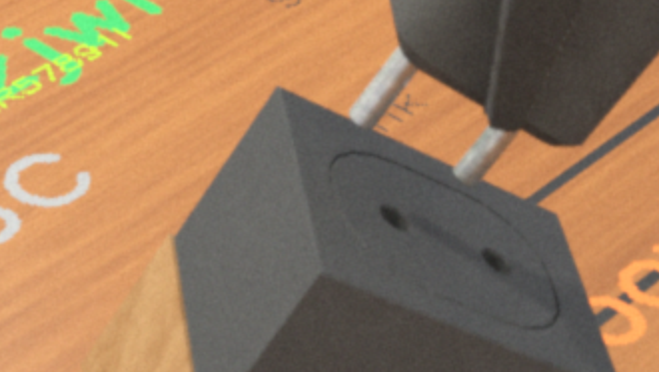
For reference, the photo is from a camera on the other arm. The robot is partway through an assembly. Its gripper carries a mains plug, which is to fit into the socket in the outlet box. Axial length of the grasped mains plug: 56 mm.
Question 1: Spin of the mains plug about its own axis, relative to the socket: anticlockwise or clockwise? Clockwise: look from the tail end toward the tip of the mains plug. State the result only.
clockwise

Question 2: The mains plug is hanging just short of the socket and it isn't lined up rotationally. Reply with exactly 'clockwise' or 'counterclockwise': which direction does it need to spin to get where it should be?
counterclockwise

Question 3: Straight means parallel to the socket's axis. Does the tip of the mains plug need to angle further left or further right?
Further right

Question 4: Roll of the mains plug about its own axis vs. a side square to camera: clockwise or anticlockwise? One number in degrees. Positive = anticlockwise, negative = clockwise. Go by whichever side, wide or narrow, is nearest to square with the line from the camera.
24.3
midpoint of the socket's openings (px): [447, 240]
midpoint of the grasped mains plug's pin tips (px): [412, 151]
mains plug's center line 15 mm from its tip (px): [469, 78]
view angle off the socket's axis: 64.2°
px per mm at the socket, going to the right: 6.5
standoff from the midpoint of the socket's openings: 8.5 mm
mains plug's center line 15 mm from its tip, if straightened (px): [466, 77]
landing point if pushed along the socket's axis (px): [382, 191]
